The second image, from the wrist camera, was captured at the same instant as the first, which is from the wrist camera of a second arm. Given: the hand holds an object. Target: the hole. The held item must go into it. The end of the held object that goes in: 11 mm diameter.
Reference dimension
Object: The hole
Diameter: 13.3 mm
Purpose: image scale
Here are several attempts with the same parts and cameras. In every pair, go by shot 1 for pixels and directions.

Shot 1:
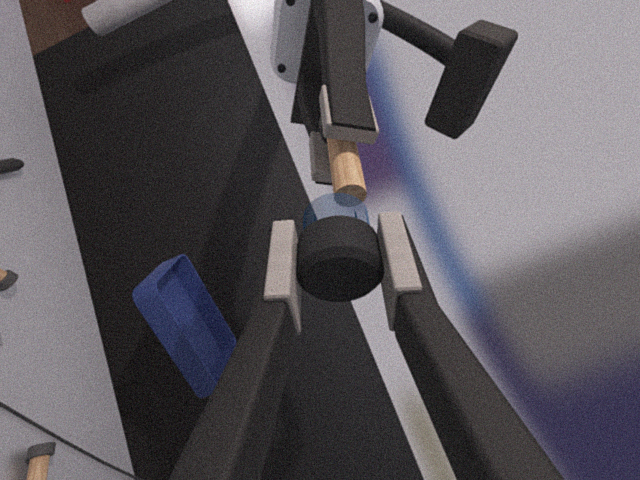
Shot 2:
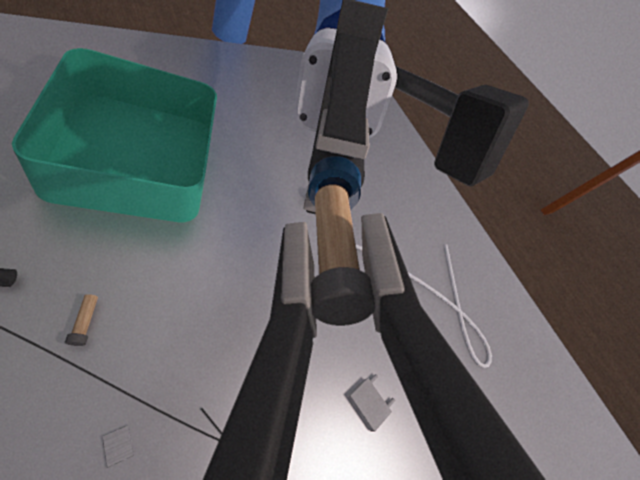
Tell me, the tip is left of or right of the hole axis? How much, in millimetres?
right, 5.5 mm

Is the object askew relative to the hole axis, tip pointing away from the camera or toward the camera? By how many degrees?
away, 8°

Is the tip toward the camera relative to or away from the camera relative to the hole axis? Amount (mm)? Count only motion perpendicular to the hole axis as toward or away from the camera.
away, 1.7 mm

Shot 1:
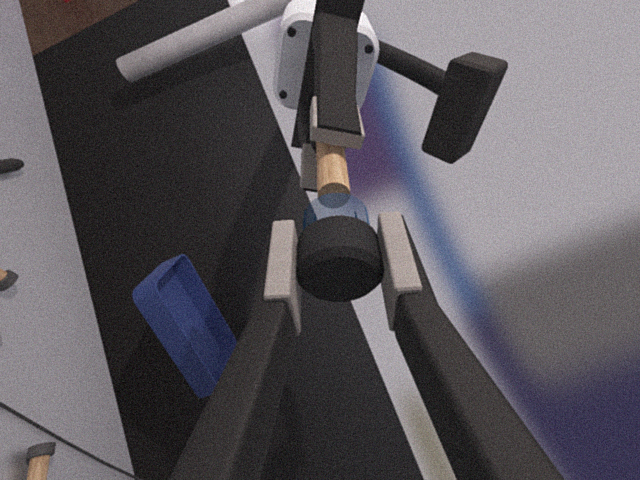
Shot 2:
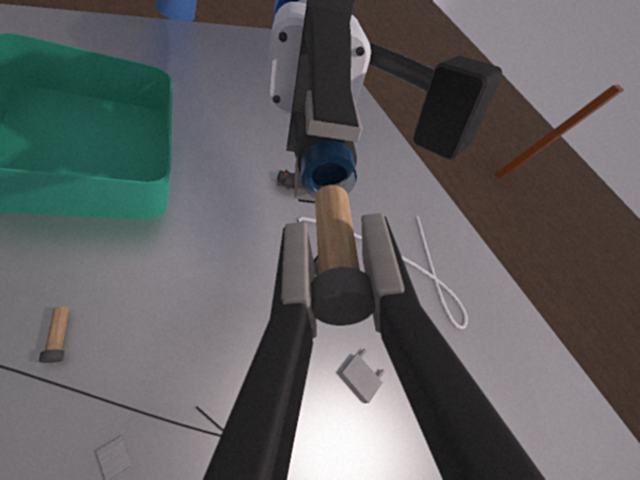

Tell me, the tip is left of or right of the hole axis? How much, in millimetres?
0.0 mm

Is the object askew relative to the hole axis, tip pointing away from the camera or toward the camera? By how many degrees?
0°

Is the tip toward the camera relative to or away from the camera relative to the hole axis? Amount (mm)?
0.0 mm

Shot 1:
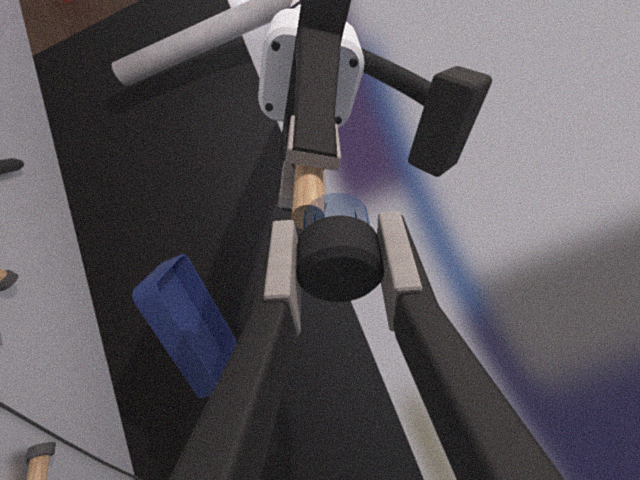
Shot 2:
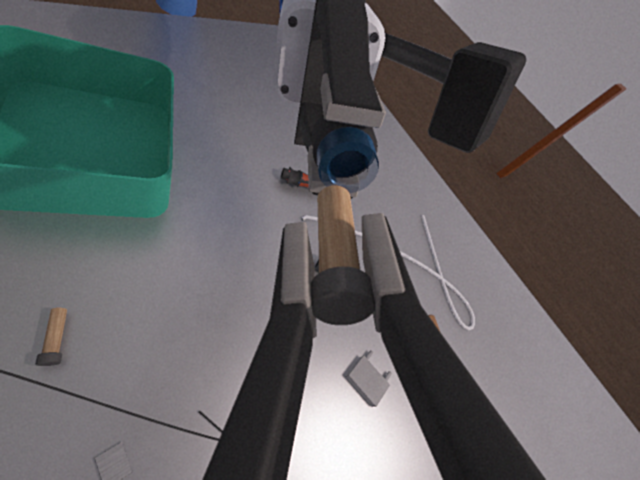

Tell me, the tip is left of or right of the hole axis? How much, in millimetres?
left, 8.7 mm

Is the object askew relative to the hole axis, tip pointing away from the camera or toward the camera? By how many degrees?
toward, 1°

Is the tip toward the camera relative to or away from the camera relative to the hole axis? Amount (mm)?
away, 3.9 mm

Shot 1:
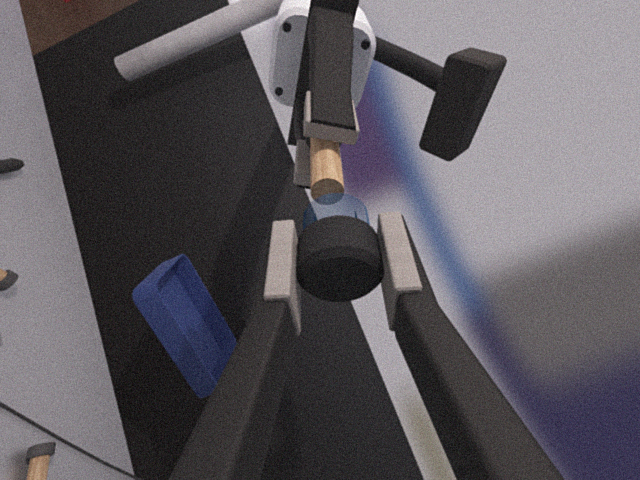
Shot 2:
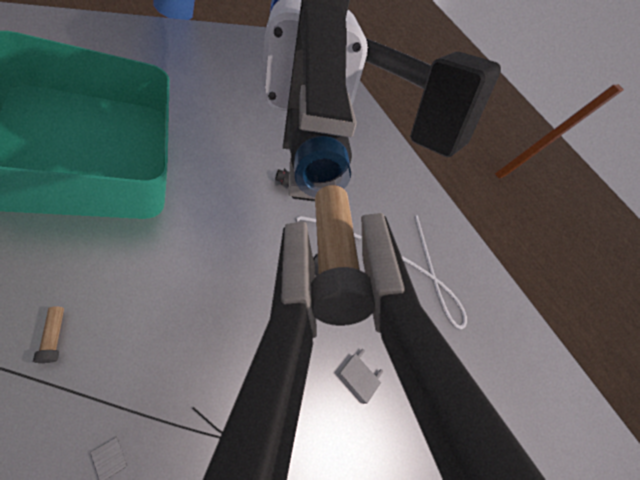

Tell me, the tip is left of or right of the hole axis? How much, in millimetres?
left, 2.1 mm

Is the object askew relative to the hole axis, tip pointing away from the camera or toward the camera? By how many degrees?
0°

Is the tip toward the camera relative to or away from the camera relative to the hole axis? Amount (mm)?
toward, 2.7 mm

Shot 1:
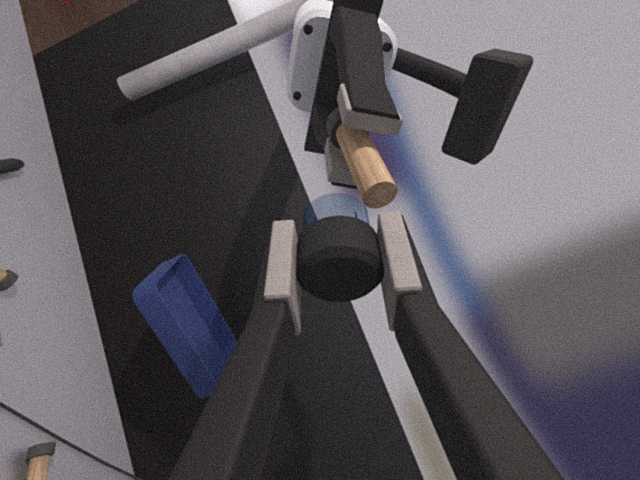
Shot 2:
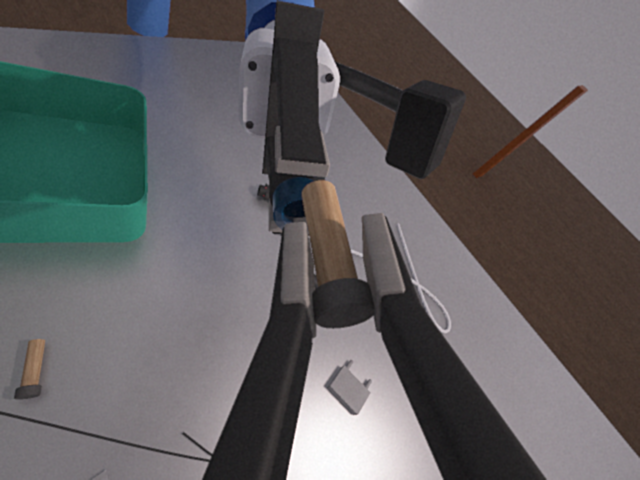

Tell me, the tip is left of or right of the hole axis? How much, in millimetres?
right, 14.5 mm

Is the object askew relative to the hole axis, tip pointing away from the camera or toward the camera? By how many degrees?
away, 6°

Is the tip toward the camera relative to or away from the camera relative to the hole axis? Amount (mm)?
toward, 2.0 mm

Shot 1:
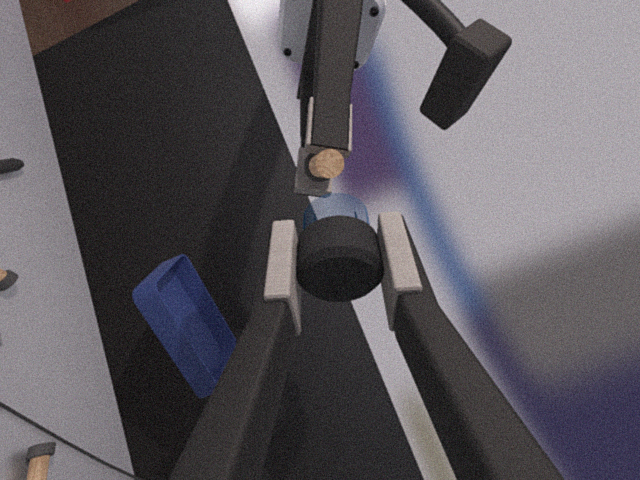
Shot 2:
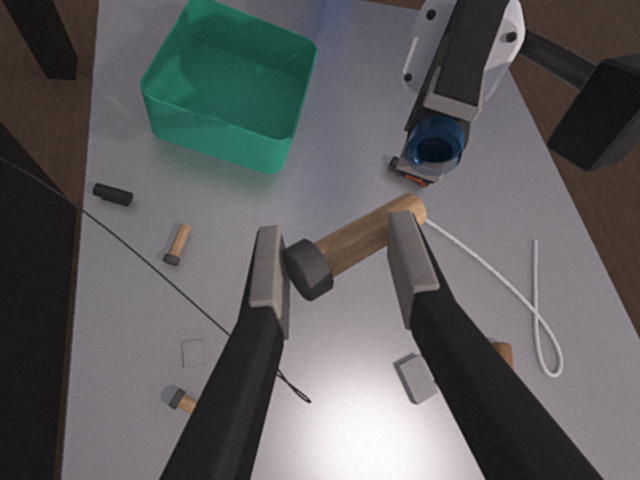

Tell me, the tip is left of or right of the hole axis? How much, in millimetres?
left, 0.5 mm

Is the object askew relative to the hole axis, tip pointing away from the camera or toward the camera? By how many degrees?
toward, 34°

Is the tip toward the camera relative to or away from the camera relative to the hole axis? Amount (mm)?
away, 1.8 mm
